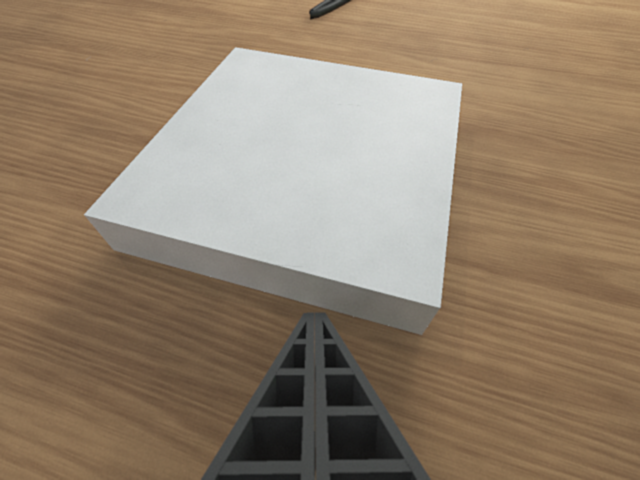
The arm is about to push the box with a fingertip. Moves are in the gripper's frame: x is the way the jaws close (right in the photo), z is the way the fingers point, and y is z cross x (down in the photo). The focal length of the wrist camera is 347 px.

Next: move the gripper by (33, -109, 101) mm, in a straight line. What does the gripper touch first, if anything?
The box
